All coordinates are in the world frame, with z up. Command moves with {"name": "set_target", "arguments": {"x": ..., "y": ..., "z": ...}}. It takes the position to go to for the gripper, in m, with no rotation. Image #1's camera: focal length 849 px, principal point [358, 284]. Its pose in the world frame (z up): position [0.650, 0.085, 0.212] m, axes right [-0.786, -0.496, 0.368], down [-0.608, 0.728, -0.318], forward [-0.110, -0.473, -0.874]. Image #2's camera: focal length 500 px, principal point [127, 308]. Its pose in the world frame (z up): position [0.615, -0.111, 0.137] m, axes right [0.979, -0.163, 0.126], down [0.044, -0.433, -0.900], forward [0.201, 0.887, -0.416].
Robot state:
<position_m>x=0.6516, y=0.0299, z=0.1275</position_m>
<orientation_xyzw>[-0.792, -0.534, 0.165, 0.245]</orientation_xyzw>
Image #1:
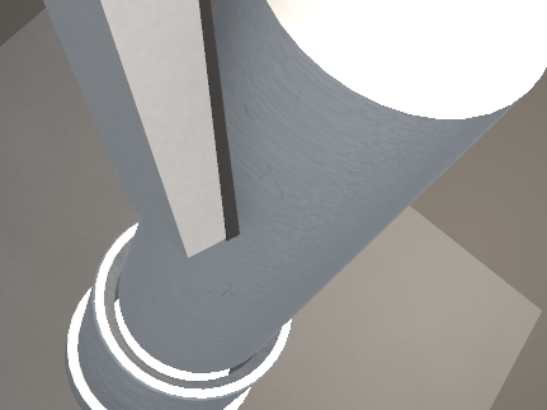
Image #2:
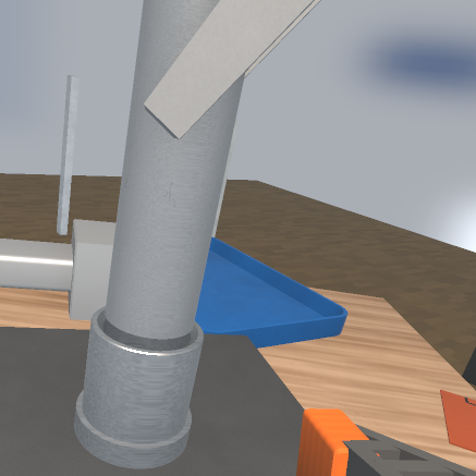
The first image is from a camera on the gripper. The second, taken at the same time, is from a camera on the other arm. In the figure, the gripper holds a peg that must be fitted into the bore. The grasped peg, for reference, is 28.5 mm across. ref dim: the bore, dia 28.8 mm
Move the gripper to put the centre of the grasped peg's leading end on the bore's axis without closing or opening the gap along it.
{"name": "set_target", "arguments": {"x": 0.6515, "y": 0.0299, "z": 0.1275}}
